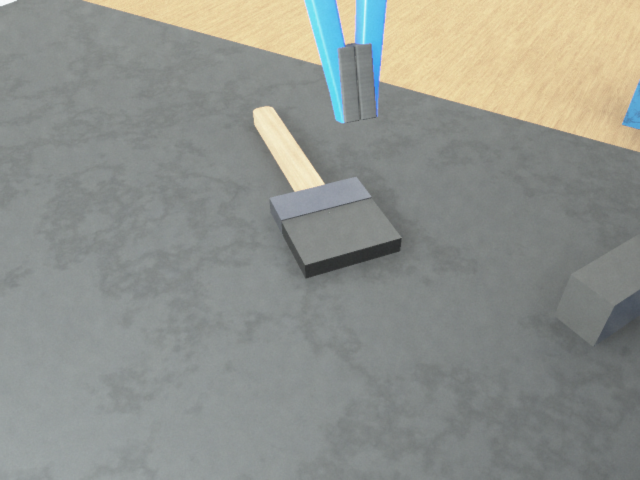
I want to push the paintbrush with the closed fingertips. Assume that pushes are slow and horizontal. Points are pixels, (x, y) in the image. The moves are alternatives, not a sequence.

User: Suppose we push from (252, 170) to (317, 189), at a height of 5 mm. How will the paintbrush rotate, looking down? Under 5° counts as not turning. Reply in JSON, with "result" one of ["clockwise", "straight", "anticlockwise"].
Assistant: {"result": "clockwise"}

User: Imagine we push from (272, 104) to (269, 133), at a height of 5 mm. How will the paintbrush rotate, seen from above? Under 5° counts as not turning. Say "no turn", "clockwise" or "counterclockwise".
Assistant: counterclockwise

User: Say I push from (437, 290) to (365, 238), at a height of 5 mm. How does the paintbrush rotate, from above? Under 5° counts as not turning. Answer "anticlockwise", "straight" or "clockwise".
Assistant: straight
